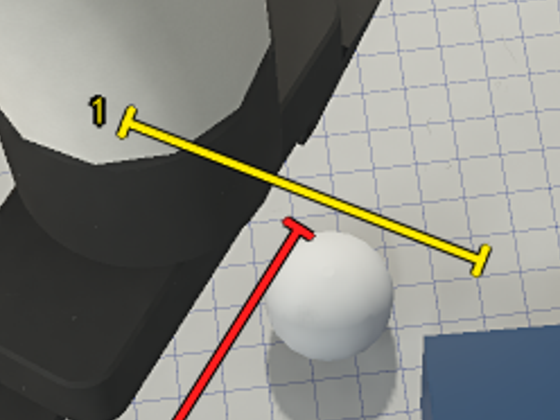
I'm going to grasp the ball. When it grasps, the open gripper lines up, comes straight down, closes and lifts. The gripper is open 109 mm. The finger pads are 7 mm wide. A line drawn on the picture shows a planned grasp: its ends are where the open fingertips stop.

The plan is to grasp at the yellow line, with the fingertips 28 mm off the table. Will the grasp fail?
Yes
